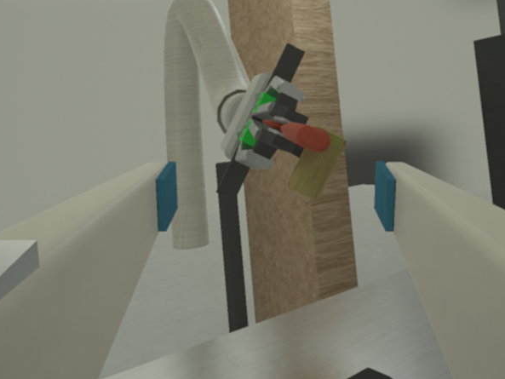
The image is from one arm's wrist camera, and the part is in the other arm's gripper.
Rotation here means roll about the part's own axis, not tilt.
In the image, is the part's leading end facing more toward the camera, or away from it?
toward
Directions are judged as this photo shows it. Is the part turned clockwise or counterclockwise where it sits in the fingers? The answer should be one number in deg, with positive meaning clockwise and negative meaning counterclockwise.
-6
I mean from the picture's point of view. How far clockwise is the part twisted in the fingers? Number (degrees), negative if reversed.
-6
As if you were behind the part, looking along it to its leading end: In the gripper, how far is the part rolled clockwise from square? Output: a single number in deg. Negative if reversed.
+6
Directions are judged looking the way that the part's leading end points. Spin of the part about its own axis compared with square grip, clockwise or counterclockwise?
clockwise
